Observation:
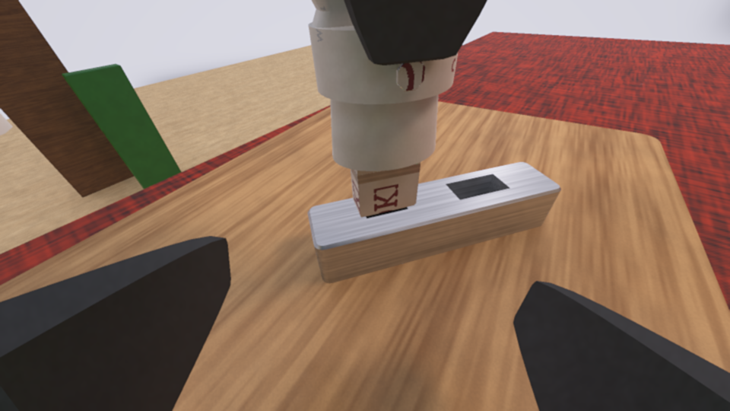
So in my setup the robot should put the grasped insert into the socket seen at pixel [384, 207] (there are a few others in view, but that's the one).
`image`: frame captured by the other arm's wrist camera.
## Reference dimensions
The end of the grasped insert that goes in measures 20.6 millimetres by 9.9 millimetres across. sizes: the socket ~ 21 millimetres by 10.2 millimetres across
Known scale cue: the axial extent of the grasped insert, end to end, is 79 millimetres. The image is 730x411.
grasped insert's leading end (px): (383, 203)
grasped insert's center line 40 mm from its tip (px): (385, 87)
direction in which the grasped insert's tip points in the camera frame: [0.04, 0.76, 0.65]
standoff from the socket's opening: 23 mm
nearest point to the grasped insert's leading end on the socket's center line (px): (384, 166)
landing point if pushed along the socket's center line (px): (383, 245)

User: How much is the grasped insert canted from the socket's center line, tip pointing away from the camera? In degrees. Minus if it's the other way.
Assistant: 0.0

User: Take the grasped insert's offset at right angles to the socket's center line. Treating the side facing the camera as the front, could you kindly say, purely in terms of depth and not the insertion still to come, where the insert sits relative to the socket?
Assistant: In front of it

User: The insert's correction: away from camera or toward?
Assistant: Away from the camera.

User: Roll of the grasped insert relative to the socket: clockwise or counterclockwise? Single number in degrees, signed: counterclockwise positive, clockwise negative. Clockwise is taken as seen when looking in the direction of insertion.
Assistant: 0.0
